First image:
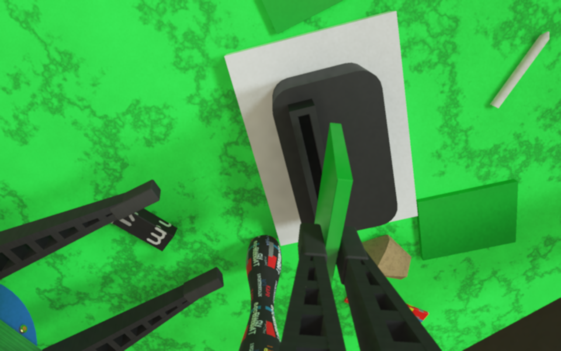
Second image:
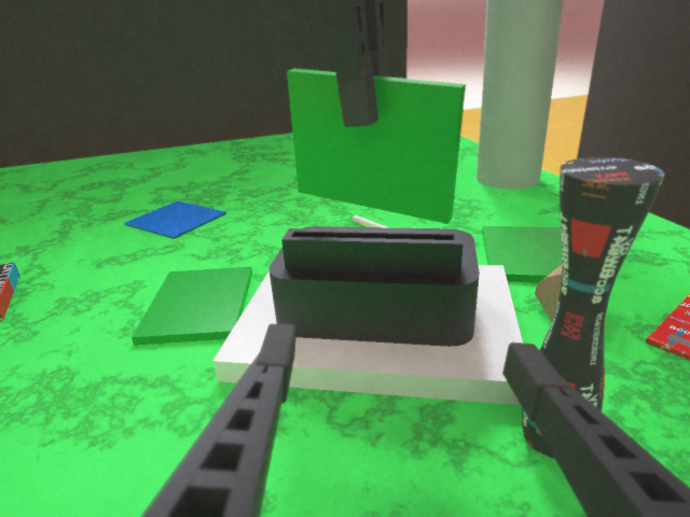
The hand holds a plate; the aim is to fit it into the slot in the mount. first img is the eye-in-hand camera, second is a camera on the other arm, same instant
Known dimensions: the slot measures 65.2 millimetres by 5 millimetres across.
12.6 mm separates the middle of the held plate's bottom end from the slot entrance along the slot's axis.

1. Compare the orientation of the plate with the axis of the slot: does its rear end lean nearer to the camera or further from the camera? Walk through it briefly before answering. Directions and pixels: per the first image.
If it were straight, the plate would be seen about 28° from end-on
It's seen about 30° from end-on
Its rear end leans 30 - 28 = 2° further from the camera, so its leading end points nearer to the camera
=> further
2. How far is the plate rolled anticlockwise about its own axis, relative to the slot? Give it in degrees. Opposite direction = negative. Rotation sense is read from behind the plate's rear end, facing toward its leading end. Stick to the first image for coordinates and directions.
-19
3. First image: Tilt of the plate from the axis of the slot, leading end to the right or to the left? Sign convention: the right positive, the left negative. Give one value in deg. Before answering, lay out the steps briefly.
Leading end at (324, 190)
30 mm back along its center line: (327, 230)
If it were straight, that would be at (334, 226)
The difference has a component of 8.7 px to the left
At about 2.66 px/mm, that's 8.7 / 2.66 = 3.3 mm
Its rear end leans asin(3.3 / 30) = 6° that way, so its leading end points to the right
=> 6
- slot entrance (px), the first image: (318, 179)
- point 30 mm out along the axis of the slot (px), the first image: (326, 211)
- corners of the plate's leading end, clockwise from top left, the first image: (330, 122), (341, 123), (319, 247), (310, 246)
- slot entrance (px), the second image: (371, 235)
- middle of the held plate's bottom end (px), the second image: (370, 204)
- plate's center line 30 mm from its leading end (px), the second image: (370, 130)
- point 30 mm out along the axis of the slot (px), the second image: (368, 162)
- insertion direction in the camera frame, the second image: [0.05, 0.88, 0.47]
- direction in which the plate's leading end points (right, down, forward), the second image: [0.04, 0.82, 0.56]
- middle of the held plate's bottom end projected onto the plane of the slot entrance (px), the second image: (371, 233)
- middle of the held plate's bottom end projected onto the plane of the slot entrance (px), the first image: (321, 179)
